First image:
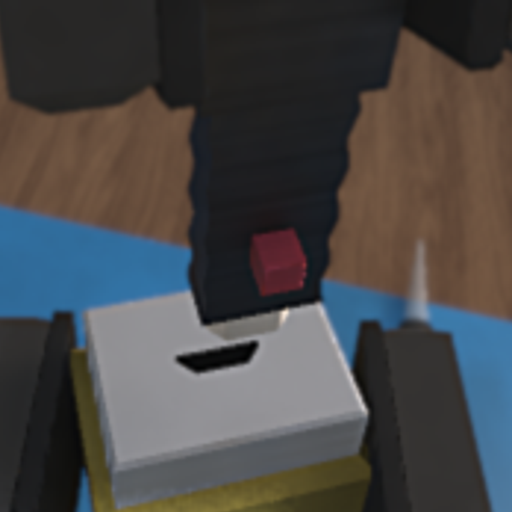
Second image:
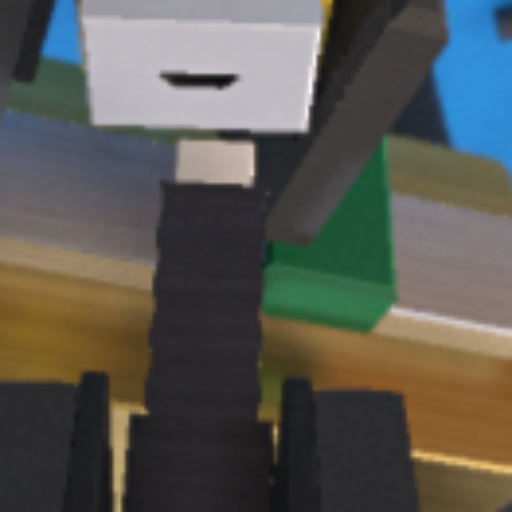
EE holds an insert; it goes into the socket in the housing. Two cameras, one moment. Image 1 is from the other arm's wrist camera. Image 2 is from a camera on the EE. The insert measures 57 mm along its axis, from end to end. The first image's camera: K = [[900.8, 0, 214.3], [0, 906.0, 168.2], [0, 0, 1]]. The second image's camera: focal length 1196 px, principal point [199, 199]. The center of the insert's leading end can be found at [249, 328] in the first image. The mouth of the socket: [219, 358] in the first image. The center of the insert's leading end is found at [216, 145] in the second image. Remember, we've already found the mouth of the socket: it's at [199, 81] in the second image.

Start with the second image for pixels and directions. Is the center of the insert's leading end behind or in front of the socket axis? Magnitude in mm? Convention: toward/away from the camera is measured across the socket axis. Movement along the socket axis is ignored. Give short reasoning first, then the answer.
The second image: leading end at [216, 145], socket at [199, 81]
The first image: leading end at [249, 328], socket at [219, 358]
Let g be the gap along the axis, d the offset away from the second image's camera, and s the offset to the right in the second image
s ≈ 1.7 mm
In the second image it looks 5.4 mm out along the axis: 0.79 g + 0.61 d - 0.01 s = 5.4
In the first image it looks 2.3 mm out along the axis: 0.57 g - 0.78 d + 0.25 s = 2.3
Solving: g = 5.6 mm, d = 1.7 mm
Answer: 1.7 mm behind

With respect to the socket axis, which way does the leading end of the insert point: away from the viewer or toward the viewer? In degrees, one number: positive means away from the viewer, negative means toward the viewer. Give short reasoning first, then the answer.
Leading end at [216, 145]
30 mm back along its center line: [197, 493]
If it were straight, that would be at [204, 488]
The difference has a component of 5.7 px away from the viewer
At about 4.47 px/mm, that's 5.7 / 4.47 = 1.3 mm
Its back end leans asin(1.3 / 30) = 2° that way, so its leading end points toward the viewer
Answer: -2

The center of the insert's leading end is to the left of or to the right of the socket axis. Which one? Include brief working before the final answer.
Leading end at [216, 145], socket at [199, 81]
Gap along the axis ≈ 5.6 mm
Pushed straight in, it lands at [218, 93]
Its miss has a component of 19.3 px to the right
Scale that way ≈ 11.46 px/mm
Offset = 19.3 / 11.46 = 1.7 mm
Answer: right

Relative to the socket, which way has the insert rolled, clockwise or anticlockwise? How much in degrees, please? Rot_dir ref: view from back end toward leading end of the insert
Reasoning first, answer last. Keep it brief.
Across its leading end, its midline runs from [179, 143] to [252, 147]
Matched to the socket, that would run from [179, 143] to [252, 147]
So it's rolled about 0°
Answer: 0 degrees
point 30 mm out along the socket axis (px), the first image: [239, 50]
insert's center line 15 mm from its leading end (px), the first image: [263, 192]
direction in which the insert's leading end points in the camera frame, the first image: [-0.03, 0.69, 0.72]
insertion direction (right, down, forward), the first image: [-0.04, 0.72, 0.69]
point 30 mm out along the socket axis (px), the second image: [184, 405]
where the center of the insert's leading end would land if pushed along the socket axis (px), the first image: [245, 371]
